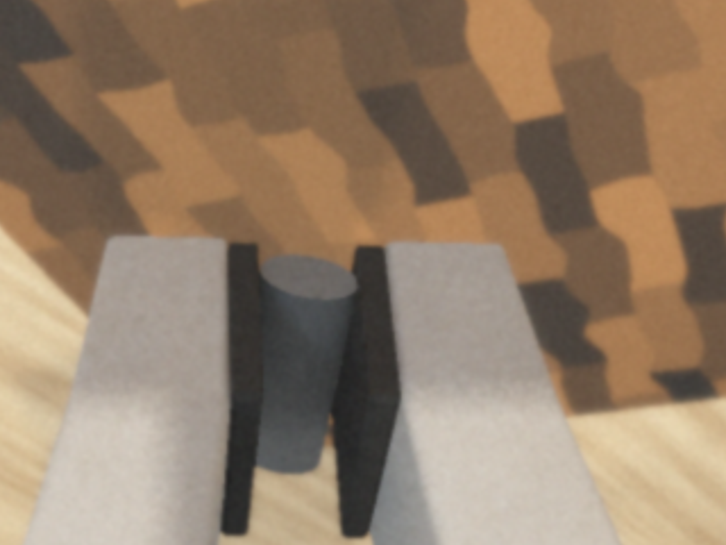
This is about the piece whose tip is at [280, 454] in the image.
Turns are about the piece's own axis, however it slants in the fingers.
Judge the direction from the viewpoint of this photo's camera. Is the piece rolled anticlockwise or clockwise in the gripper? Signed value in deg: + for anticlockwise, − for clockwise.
-12

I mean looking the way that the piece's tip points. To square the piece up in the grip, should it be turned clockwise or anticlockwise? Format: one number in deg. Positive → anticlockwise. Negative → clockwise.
12

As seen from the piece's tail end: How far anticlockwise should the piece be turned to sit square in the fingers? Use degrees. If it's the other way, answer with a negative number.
12

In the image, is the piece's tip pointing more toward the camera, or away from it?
Away
